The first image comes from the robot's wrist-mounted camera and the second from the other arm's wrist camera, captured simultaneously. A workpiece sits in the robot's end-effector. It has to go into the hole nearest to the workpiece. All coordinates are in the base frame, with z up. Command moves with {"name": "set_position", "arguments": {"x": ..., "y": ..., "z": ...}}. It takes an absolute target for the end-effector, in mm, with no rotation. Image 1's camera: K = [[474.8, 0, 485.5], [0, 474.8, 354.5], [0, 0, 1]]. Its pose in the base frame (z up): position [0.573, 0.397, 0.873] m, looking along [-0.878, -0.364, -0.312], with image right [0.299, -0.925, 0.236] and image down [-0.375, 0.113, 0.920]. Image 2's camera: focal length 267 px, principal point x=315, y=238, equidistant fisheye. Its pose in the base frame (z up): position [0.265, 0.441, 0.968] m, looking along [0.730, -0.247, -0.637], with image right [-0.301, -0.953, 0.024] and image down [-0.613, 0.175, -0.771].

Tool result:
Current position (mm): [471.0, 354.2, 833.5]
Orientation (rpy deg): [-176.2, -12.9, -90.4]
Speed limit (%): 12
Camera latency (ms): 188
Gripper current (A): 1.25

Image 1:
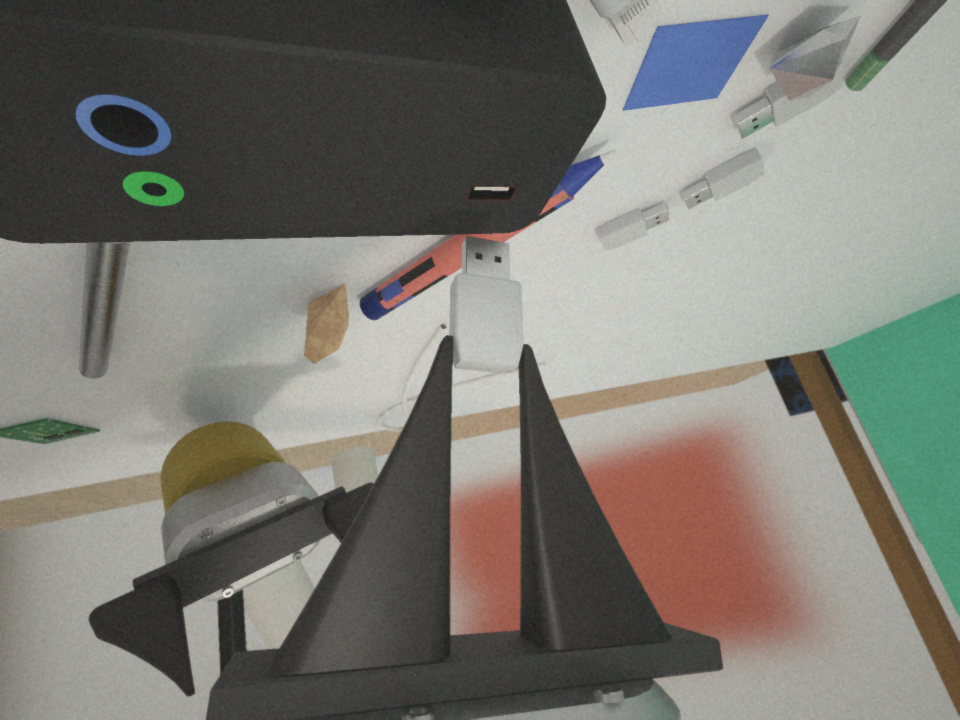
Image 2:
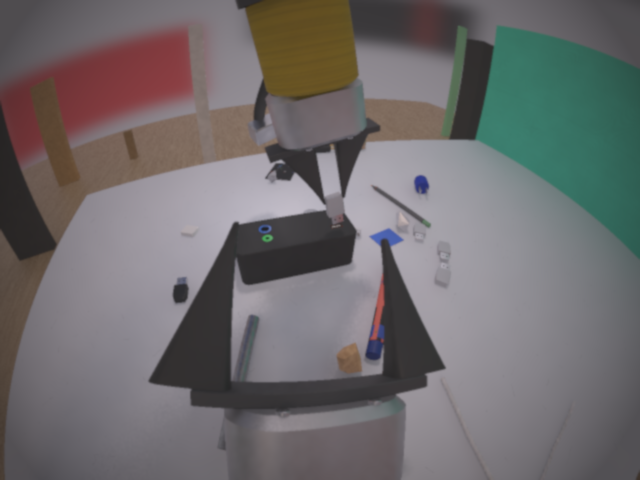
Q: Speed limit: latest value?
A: 12%
